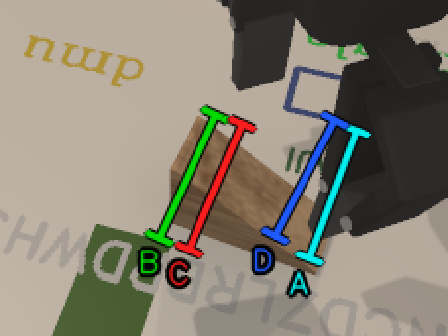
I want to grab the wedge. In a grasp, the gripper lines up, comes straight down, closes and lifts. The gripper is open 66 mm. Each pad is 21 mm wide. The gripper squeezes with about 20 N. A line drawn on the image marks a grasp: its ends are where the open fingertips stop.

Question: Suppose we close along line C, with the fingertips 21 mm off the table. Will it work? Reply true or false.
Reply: true
